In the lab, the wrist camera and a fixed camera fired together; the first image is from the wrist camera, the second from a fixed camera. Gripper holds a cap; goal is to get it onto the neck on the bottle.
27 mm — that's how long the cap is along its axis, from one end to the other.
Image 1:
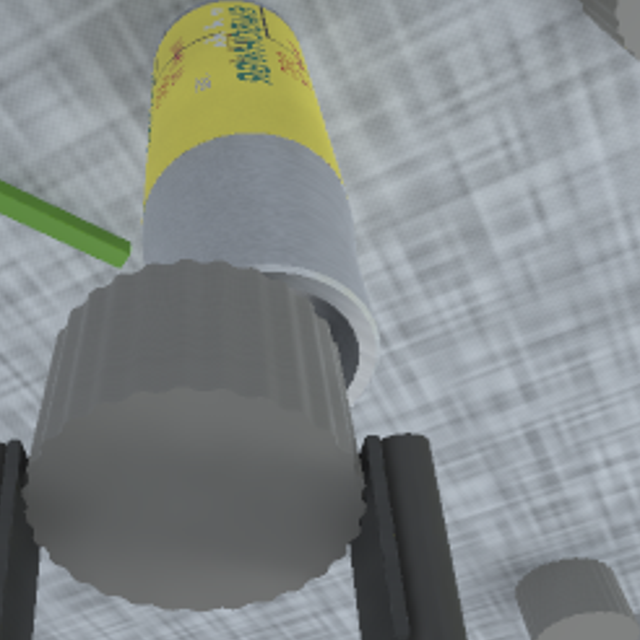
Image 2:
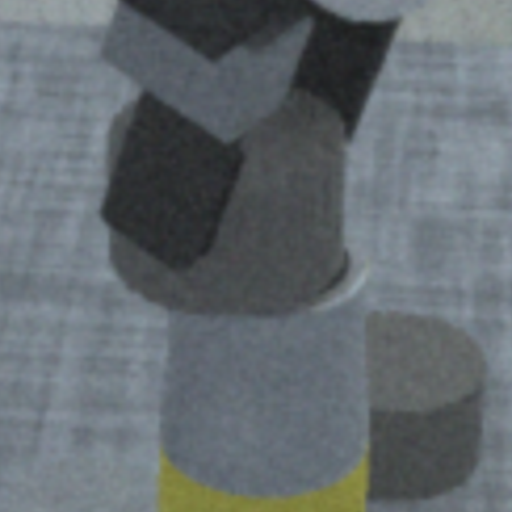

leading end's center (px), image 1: [195, 376]
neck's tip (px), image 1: [261, 363]
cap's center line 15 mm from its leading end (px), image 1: [194, 446]
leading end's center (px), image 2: [226, 253]
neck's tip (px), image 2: [268, 259]
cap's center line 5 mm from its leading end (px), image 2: [226, 231]
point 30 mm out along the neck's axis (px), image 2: [272, 127]
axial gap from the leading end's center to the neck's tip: 6 mm
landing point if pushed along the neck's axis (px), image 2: [226, 279]
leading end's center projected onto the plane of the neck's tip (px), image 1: [194, 351]
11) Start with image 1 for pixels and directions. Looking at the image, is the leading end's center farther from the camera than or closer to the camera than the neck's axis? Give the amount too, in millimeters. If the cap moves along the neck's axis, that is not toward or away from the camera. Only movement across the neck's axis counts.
4 mm closer
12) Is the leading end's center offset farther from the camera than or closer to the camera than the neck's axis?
closer
